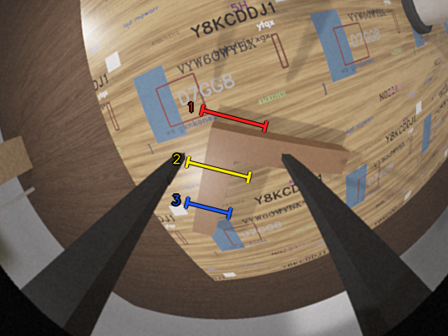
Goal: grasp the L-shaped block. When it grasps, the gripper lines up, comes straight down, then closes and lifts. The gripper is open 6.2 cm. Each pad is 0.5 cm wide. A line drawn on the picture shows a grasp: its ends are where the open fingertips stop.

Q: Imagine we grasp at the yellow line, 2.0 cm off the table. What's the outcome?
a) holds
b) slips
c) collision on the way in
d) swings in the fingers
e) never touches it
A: a
